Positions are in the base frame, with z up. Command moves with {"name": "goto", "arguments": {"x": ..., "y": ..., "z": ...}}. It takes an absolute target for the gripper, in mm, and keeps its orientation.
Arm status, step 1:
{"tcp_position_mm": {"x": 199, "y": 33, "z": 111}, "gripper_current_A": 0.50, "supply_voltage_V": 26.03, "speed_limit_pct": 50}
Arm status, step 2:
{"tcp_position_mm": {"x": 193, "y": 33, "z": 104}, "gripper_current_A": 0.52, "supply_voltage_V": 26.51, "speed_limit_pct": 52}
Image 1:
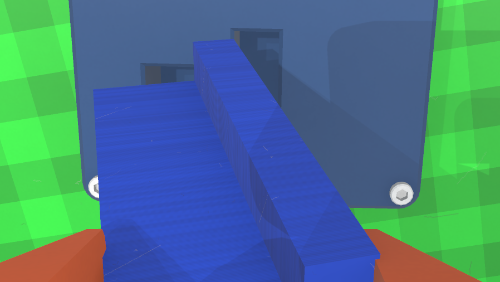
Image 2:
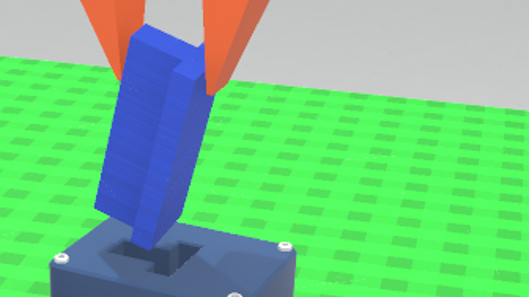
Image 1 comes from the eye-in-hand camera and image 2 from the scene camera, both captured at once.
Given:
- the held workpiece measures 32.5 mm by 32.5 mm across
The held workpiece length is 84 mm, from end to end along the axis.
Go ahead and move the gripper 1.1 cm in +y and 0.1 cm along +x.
{"name": "goto", "arguments": {"x": 194, "y": 44, "z": 104}}
